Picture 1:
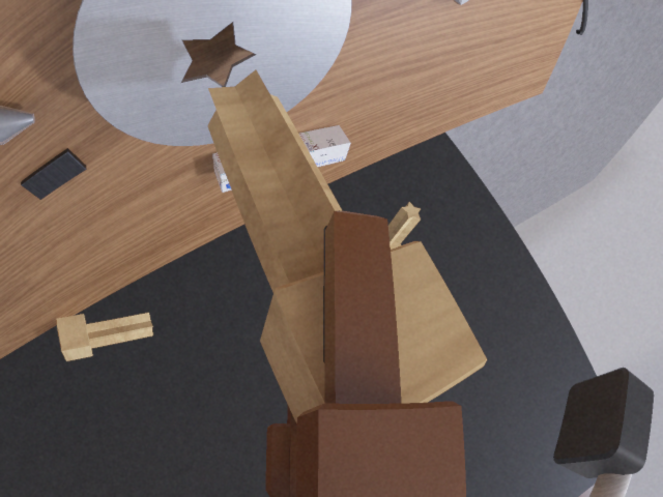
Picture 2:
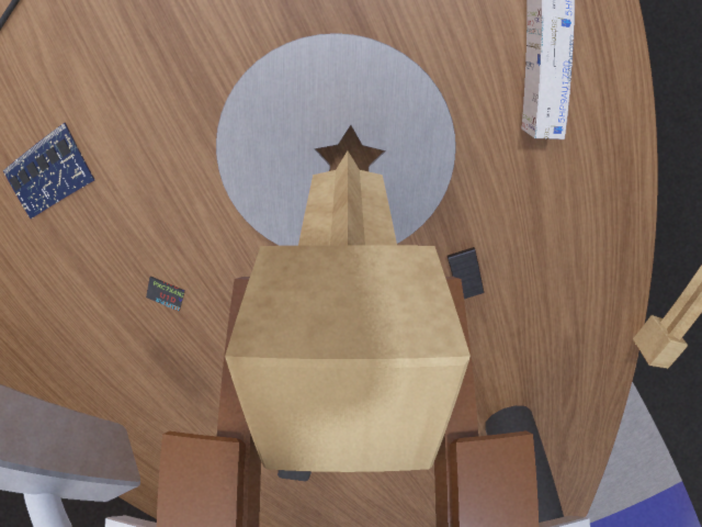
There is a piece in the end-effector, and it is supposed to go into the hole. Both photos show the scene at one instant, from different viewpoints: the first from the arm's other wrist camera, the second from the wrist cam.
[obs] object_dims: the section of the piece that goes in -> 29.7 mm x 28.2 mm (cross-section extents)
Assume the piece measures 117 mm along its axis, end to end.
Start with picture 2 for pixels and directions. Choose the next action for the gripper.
It's lined up and straight, so push it straight in.

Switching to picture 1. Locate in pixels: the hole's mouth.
(215, 58)

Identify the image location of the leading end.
(239, 102)

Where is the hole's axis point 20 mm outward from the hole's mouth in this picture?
(226, 82)

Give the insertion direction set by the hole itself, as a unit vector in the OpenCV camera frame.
[-0.42, -0.83, 0.36]

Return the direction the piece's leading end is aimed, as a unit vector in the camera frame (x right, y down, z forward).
[-0.42, -0.83, 0.36]

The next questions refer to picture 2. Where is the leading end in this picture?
(347, 184)

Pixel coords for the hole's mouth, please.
(349, 160)

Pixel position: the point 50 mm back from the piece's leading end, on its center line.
(347, 245)

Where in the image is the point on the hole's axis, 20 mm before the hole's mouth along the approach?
(349, 174)

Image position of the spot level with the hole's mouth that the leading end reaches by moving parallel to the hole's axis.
(347, 158)

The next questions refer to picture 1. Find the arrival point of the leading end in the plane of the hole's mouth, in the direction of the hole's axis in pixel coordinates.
(218, 55)
